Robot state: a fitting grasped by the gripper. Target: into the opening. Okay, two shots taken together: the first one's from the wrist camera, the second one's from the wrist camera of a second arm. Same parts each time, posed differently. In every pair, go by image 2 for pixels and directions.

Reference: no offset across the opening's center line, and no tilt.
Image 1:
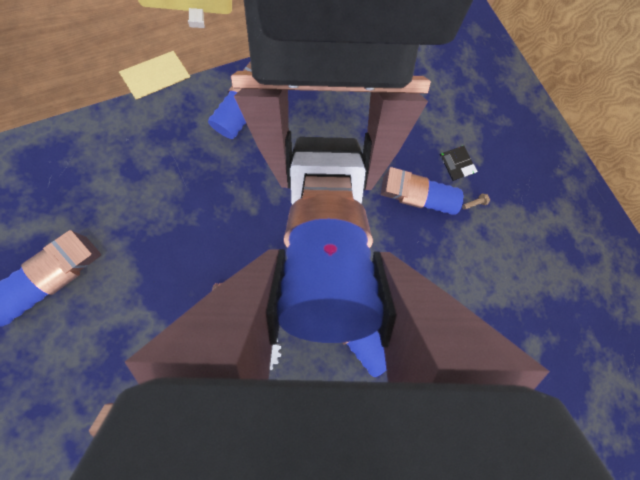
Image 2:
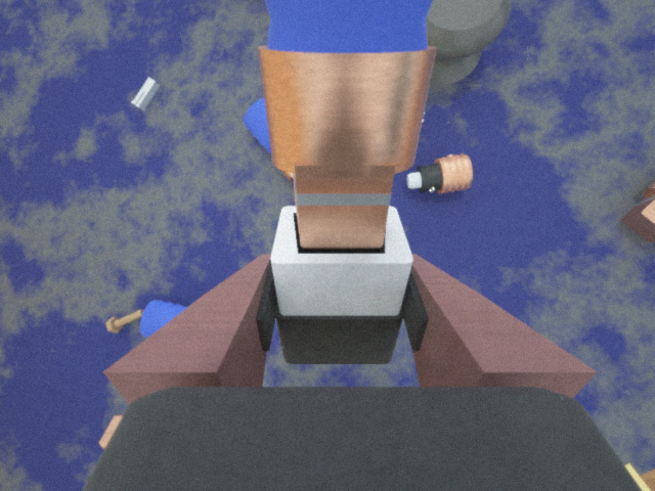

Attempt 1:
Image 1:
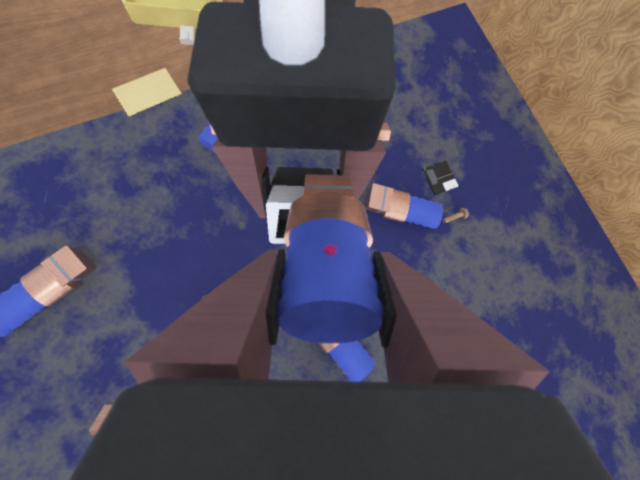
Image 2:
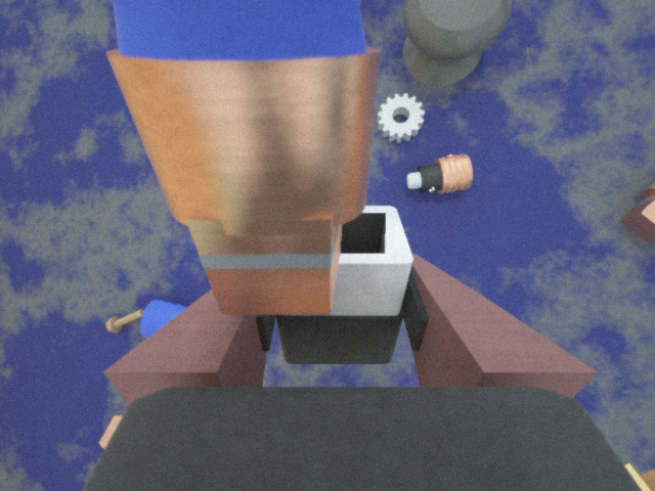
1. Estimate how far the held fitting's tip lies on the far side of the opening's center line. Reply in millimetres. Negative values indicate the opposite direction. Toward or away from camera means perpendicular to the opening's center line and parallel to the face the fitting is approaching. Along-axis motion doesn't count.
-24.4
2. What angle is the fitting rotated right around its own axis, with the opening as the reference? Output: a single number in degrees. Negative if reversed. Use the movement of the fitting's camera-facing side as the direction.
1
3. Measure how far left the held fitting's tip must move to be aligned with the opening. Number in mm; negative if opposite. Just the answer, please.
-17.0
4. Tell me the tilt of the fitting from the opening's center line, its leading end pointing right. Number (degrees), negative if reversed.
0
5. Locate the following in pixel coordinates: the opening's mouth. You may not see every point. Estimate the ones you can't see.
(340, 231)
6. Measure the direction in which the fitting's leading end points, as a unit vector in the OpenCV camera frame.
[0.00, 0.77, 0.64]

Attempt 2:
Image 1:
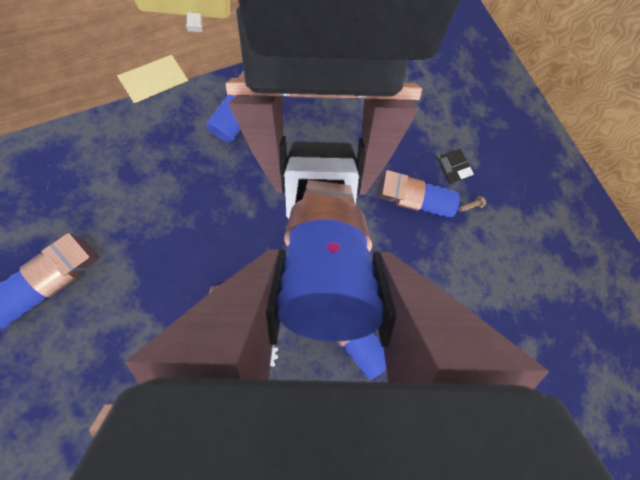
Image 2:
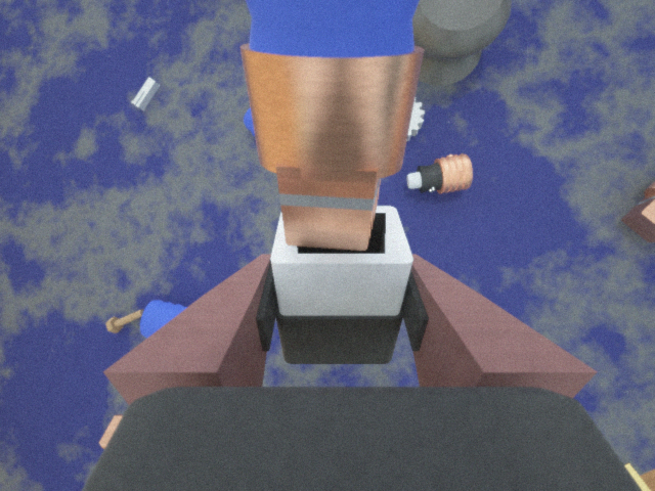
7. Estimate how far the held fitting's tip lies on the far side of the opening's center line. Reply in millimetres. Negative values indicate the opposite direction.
0.1
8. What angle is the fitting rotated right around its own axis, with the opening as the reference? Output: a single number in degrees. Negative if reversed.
-6
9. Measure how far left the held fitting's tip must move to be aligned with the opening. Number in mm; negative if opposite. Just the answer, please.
-3.6
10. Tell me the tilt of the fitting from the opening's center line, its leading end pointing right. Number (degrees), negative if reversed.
0
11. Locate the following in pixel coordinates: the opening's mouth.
(340, 231)
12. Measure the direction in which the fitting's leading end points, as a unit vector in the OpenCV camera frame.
[0.00, 0.74, 0.68]

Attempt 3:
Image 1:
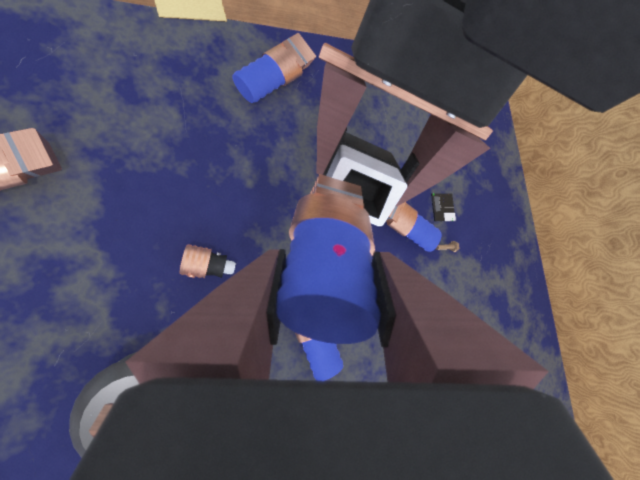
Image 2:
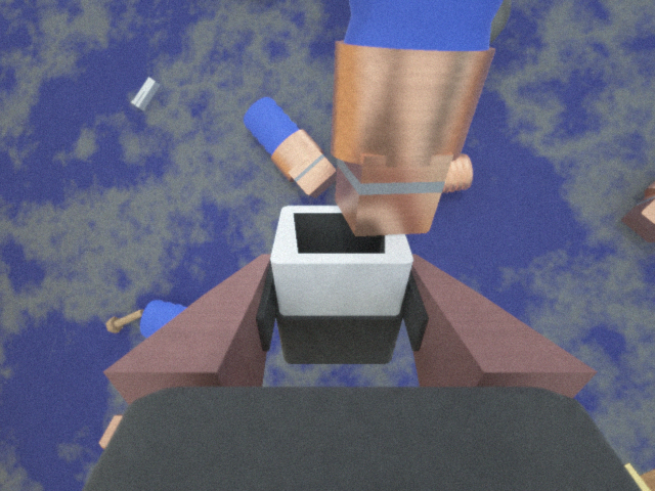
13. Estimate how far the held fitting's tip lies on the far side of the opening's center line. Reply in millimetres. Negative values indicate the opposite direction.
8.6
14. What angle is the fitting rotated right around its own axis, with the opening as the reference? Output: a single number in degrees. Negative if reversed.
7
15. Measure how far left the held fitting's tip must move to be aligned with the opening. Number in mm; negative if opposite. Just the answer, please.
13.5
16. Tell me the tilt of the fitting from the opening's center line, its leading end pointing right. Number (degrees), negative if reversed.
-2
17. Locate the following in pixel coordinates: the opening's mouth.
(340, 231)
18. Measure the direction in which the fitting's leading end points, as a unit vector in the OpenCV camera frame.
[-0.04, 0.77, 0.63]
